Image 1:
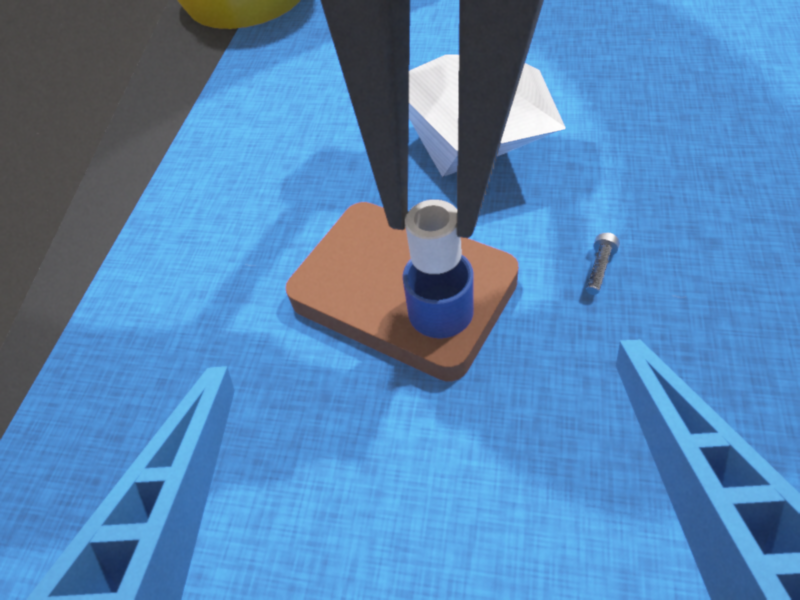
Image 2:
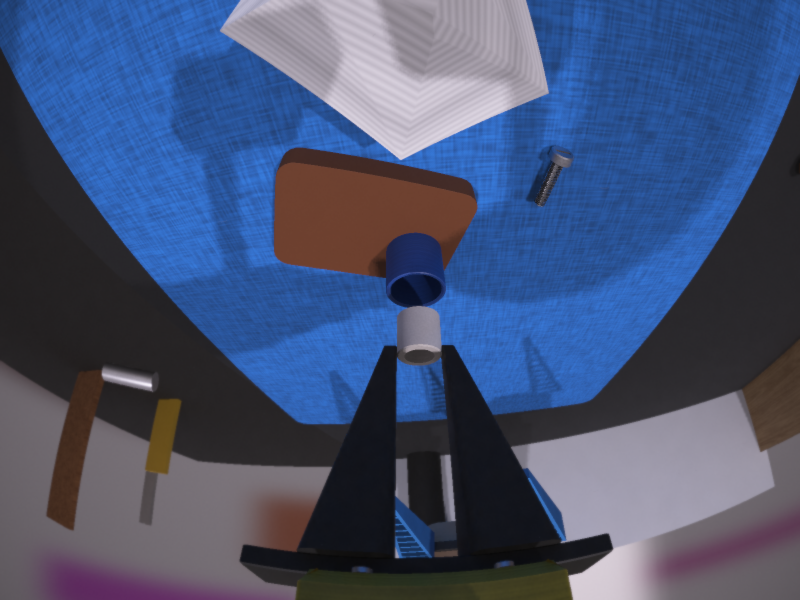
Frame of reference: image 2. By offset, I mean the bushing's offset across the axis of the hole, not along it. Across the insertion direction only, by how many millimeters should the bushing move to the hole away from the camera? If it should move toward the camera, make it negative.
-1.3 mm
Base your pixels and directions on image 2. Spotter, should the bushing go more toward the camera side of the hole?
Yes
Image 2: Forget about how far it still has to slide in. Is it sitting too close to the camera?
No
